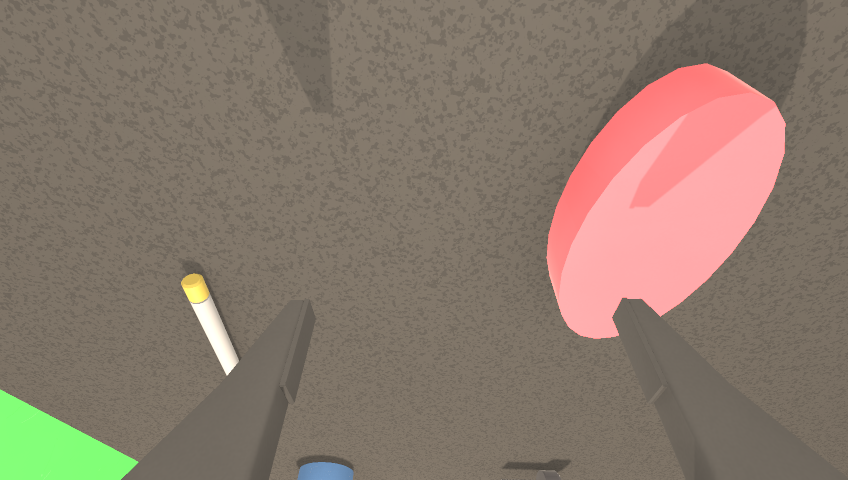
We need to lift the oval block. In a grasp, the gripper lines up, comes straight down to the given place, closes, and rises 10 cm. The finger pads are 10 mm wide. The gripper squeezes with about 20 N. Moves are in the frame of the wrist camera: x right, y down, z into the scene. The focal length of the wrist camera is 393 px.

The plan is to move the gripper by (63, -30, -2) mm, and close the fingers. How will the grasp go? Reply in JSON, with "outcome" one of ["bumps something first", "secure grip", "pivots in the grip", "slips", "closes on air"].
{"outcome": "closes on air"}

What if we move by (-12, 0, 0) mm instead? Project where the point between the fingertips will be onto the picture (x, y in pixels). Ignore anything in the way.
(424, 307)

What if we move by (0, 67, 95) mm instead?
(446, 400)

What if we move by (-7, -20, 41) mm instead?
(435, 240)

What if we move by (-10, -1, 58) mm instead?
(427, 284)
